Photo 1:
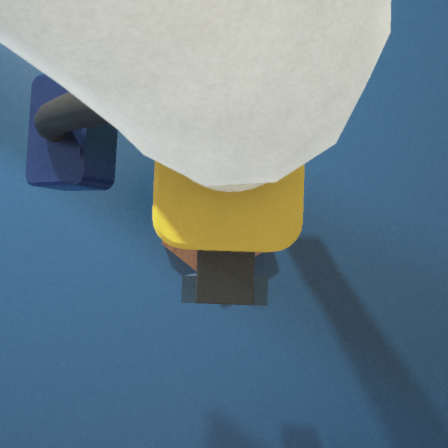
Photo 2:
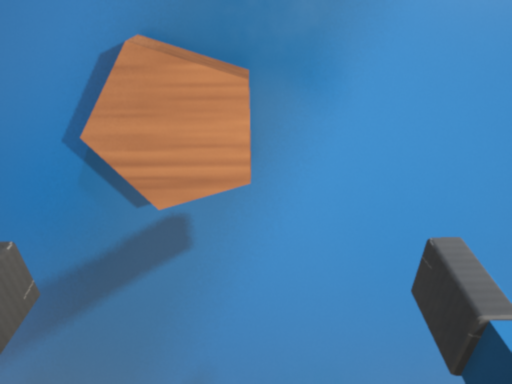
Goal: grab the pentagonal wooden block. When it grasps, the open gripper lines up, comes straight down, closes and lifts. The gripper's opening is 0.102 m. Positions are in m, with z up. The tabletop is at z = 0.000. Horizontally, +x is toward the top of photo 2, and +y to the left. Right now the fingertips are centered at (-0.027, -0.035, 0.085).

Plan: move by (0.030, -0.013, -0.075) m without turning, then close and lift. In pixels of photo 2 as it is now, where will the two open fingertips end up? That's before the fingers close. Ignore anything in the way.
(139, 78) and (395, 74)

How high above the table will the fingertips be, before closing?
0.009 m

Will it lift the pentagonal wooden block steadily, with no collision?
No.

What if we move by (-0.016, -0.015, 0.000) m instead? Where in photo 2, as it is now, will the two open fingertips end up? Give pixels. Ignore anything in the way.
(100, 310) and (455, 307)

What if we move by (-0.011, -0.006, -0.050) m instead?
(123, 200) and (378, 197)
